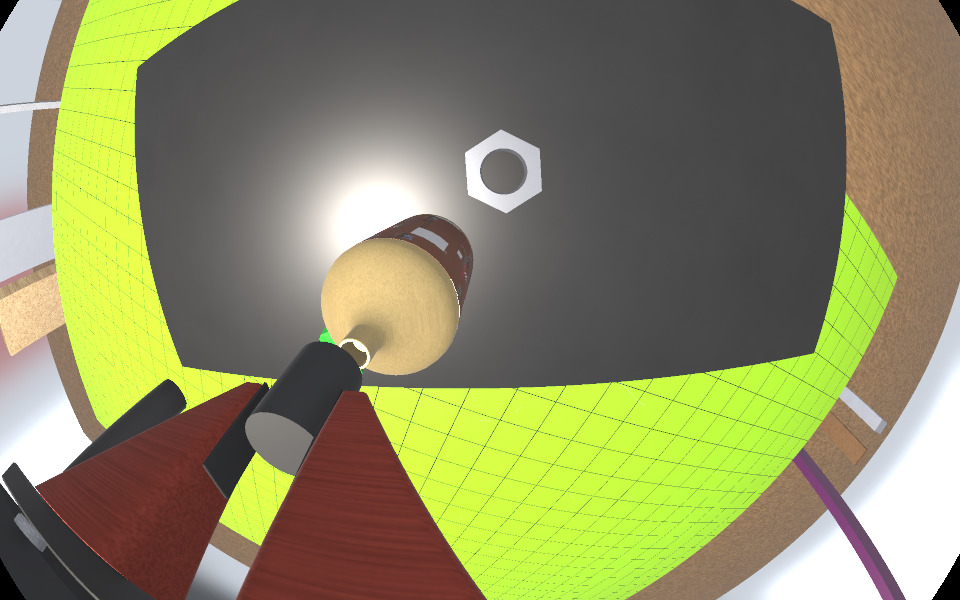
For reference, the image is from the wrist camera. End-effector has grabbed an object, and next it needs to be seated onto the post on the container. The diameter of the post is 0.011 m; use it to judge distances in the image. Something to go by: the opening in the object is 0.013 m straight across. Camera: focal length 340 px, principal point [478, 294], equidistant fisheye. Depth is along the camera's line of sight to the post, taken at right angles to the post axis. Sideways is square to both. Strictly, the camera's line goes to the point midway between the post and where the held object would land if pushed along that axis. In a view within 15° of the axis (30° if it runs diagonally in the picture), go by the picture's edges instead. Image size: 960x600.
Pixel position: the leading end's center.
[329, 371]
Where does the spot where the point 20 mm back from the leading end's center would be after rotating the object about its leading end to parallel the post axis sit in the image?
[285, 428]
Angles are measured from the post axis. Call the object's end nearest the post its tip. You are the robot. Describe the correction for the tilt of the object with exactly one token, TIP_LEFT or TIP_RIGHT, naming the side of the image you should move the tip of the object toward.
TIP_RIGHT
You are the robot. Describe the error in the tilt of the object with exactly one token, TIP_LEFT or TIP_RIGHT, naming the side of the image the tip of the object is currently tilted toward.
TIP_LEFT
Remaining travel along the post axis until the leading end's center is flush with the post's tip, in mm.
25.5 mm
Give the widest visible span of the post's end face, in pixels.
36 px
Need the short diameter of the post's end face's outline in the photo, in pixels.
28 px
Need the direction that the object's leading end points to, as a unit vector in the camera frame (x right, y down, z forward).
[-0.02, -0.37, 0.93]
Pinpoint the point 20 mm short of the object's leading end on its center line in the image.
[293, 432]
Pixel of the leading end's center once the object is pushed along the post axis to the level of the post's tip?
[366, 324]
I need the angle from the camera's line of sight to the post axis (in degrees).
38°
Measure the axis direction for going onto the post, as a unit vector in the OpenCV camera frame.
[0.06, -0.34, 0.94]
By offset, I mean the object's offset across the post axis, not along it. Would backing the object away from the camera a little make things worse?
No
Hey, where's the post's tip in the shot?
[353, 354]
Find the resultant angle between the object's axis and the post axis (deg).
5°
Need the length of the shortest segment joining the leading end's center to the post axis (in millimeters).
12.0 mm
